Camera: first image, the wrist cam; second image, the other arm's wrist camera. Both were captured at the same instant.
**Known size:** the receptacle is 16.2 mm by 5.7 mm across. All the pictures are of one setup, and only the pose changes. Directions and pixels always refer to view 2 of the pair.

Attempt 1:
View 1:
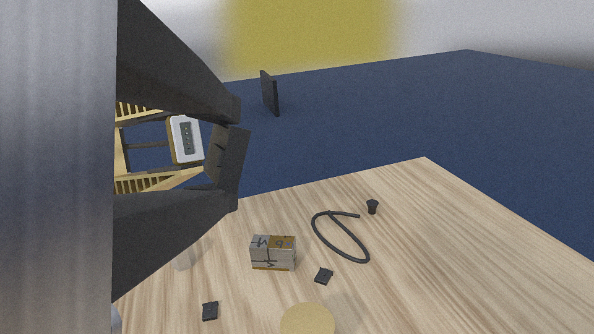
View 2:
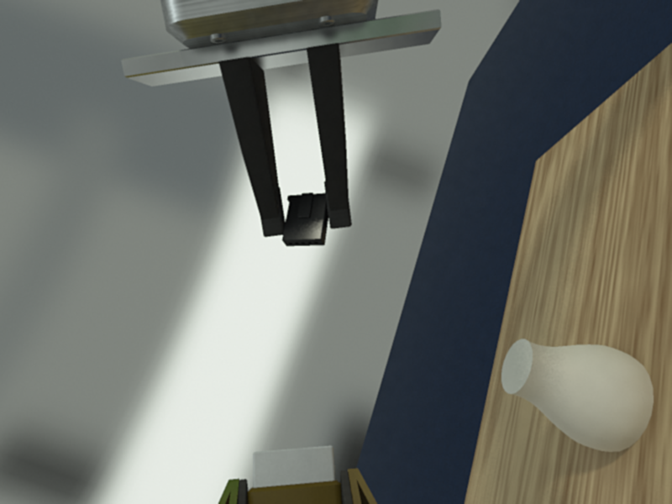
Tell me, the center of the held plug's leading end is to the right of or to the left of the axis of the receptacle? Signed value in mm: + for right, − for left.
6.4
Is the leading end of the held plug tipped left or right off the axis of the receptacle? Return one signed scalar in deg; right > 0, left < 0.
-11.0
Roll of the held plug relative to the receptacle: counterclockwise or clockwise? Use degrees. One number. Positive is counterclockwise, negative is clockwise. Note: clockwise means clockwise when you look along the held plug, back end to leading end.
-20.1
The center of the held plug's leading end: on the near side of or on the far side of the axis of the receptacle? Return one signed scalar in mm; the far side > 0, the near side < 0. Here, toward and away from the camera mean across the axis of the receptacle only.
0.1
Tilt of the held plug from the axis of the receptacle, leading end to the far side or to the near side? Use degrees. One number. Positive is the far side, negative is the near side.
-0.8
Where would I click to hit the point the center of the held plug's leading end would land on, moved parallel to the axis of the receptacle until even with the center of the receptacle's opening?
[314, 447]

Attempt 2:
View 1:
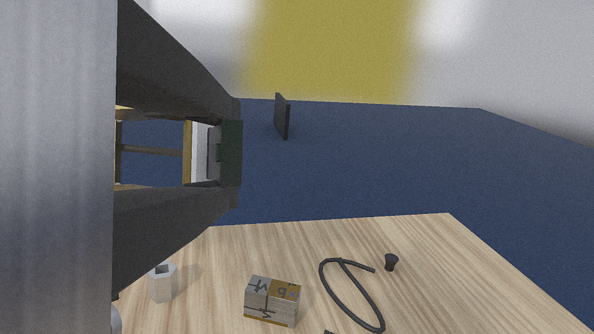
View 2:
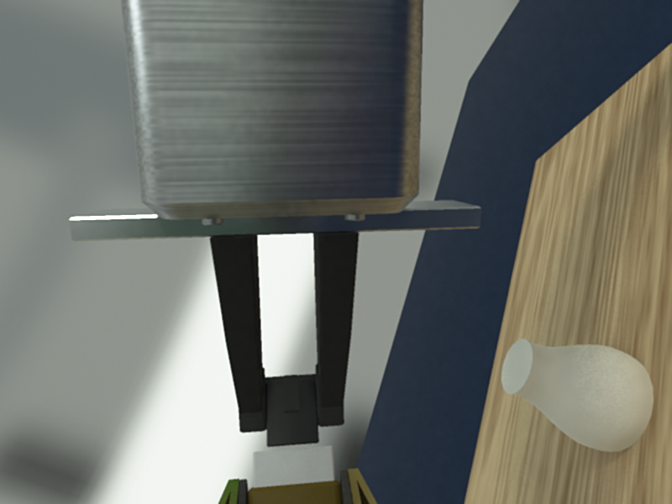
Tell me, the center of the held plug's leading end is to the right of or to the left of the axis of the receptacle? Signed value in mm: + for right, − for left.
0.0
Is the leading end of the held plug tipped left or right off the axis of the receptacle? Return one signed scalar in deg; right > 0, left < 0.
0.0
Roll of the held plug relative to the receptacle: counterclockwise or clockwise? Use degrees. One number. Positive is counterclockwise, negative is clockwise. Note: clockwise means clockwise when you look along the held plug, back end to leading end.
0.0
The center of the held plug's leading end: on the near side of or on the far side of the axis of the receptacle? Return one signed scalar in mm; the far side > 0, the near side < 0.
0.0
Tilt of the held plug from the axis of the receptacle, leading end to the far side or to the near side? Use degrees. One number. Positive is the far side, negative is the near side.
0.0
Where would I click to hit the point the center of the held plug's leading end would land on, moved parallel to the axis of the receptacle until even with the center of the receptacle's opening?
[293, 449]
